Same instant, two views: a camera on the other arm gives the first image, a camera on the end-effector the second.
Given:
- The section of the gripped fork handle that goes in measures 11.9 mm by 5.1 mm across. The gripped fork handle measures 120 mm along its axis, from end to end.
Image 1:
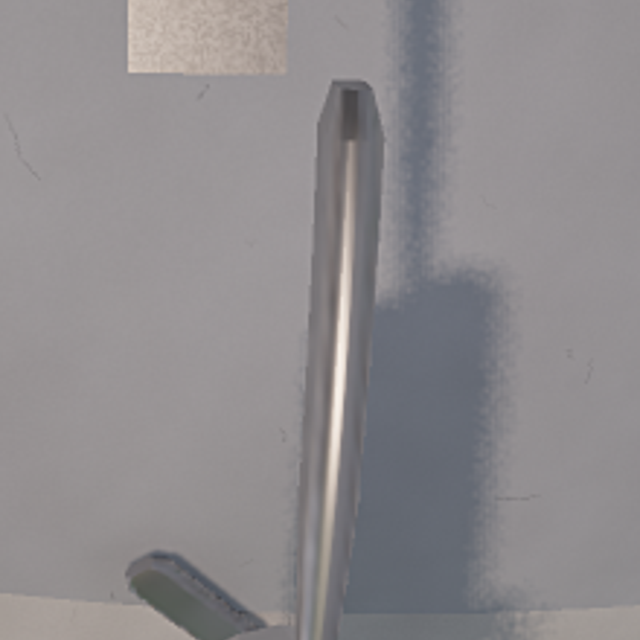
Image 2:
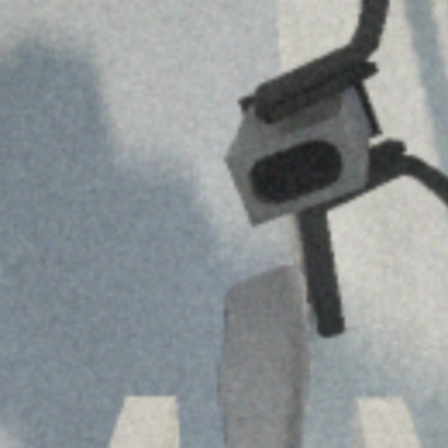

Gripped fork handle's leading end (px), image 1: (352, 84)
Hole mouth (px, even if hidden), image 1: (207, 49)
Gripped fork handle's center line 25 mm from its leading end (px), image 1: (337, 352)
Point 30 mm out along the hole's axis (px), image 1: (204, 392)
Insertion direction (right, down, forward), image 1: [0.01, -0.96, -0.28]
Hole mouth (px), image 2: (295, 172)
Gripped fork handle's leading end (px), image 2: (265, 282)
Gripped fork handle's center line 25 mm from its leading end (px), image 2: (265, 335)
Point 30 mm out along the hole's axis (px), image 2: (278, 232)
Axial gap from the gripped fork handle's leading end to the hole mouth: 4.7 mm
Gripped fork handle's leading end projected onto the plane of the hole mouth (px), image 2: (268, 272)
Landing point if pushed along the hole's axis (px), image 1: (354, 31)
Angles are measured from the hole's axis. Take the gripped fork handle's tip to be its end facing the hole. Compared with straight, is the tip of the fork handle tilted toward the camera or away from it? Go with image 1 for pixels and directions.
The tip is tilted 6° away from the camera.
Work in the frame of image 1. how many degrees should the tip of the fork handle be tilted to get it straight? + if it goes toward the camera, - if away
+6°
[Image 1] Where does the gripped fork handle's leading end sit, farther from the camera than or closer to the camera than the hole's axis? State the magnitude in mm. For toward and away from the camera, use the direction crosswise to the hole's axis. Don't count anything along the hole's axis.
10.1 mm farther
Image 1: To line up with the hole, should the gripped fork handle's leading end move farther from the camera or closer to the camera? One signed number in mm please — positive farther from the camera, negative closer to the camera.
-10.1
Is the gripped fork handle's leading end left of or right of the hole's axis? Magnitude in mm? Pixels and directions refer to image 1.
11.9 mm right
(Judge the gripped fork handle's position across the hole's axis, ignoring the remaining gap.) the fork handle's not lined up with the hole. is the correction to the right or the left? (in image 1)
to the left
